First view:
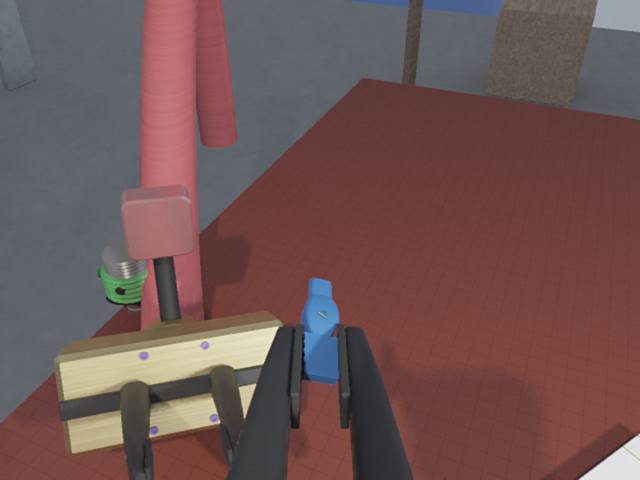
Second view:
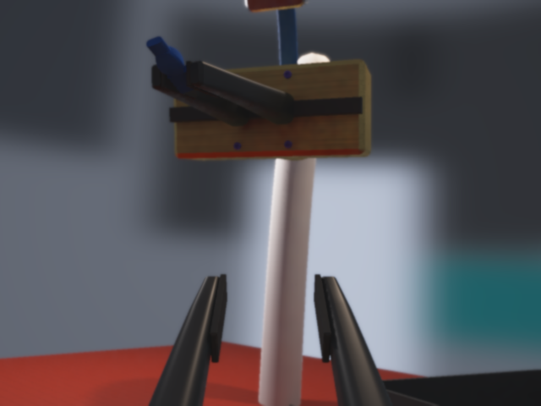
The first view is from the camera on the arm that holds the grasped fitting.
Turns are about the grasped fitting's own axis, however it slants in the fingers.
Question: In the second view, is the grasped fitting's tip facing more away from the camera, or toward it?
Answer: toward
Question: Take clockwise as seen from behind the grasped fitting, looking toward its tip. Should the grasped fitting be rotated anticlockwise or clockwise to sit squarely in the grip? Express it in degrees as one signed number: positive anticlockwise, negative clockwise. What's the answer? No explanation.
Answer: 17
